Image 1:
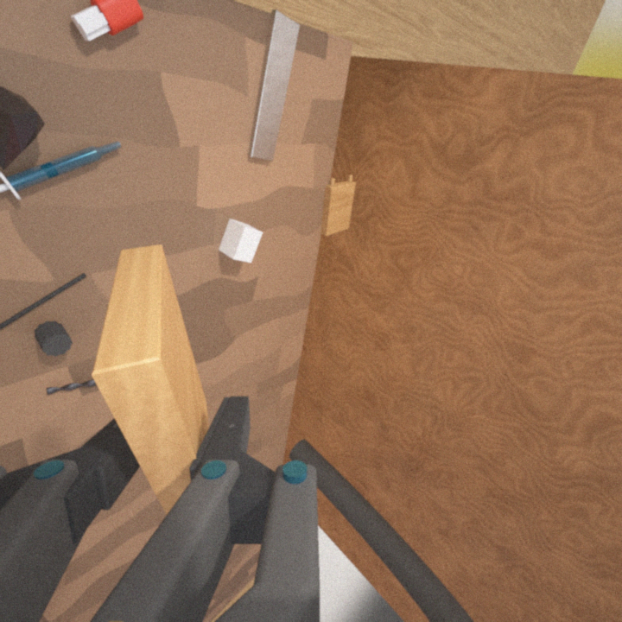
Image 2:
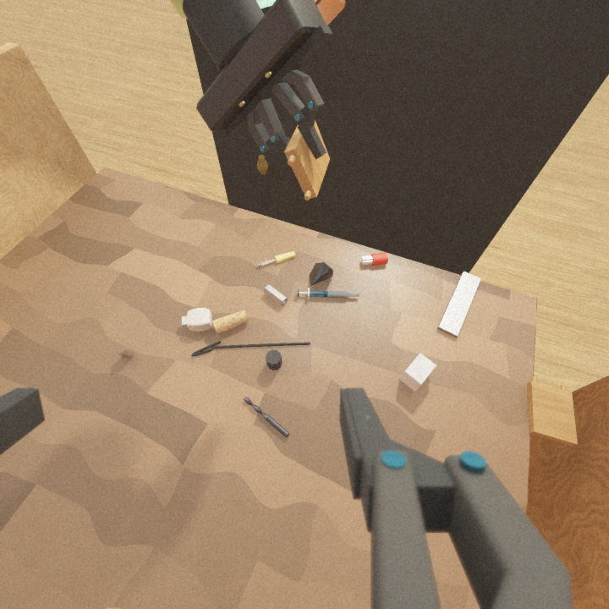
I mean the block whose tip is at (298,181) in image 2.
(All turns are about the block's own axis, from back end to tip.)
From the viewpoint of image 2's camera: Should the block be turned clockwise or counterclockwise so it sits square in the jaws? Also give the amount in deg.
Counterclockwise, 19 deg
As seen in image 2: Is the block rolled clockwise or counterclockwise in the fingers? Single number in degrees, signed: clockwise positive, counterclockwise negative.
19
